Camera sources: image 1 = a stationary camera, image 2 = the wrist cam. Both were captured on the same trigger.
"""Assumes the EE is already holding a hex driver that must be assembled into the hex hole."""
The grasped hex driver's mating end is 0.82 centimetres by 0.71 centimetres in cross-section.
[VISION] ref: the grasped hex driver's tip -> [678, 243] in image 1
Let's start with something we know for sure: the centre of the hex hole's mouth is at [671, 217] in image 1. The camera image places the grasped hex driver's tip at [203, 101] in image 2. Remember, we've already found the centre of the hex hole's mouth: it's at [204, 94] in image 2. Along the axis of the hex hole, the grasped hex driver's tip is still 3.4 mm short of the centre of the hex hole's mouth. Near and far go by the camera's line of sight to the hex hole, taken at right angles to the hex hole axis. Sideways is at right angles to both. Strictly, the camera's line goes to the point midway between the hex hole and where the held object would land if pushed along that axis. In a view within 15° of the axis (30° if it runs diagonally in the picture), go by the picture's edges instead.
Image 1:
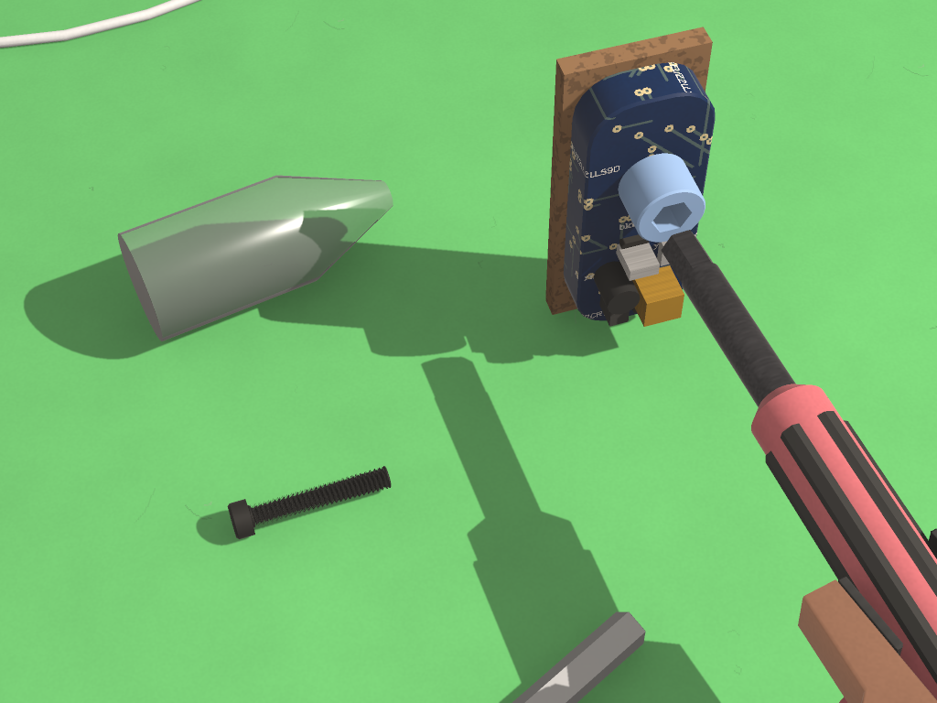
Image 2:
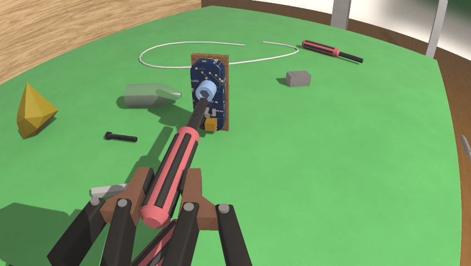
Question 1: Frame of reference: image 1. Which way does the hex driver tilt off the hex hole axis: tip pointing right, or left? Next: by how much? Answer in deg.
left, 4°

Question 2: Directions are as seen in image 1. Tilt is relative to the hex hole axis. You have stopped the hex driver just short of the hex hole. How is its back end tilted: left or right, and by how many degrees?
Right, 4°

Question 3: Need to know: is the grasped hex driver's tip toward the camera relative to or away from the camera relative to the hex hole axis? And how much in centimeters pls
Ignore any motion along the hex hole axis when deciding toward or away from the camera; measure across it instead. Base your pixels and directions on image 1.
away, 0.40 cm

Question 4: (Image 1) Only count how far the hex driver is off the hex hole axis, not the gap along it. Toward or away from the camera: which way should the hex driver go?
Toward the camera

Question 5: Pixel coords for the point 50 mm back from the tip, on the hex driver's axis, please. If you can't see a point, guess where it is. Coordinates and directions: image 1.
[799, 429]

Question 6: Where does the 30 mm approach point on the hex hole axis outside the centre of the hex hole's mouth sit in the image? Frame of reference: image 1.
[730, 329]

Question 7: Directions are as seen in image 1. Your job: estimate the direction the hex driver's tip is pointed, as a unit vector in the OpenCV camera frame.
[-0.36, -0.72, 0.59]

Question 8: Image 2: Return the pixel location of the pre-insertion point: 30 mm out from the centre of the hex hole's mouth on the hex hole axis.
[191, 115]

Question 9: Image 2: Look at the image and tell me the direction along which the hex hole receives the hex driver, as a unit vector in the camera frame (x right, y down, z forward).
[0.19, -0.60, 0.78]

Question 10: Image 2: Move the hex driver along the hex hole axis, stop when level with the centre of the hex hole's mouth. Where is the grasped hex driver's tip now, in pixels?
[204, 99]

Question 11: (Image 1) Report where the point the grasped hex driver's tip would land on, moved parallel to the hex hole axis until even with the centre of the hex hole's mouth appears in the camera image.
[671, 231]

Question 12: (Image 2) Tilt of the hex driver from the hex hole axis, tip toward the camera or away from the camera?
away
